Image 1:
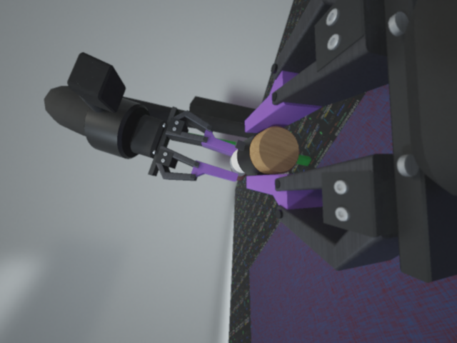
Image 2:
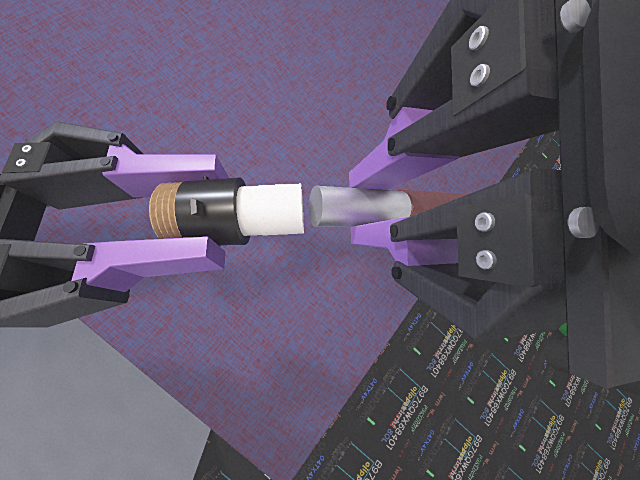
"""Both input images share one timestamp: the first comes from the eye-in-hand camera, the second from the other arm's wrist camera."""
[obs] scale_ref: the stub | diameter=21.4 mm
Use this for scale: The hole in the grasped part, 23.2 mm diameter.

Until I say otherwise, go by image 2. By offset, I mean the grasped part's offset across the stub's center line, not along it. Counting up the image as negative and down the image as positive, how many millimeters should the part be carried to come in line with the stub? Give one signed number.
-1.4 mm
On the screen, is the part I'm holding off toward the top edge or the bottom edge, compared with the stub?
bottom
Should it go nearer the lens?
Yes
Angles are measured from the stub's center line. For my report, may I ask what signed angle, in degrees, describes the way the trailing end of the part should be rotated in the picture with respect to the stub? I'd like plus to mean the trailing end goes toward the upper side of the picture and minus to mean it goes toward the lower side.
+4°
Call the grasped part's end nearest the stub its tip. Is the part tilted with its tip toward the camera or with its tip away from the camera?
It's tilted 18° with its tip toward the camera.
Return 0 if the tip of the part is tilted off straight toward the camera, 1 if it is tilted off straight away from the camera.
0
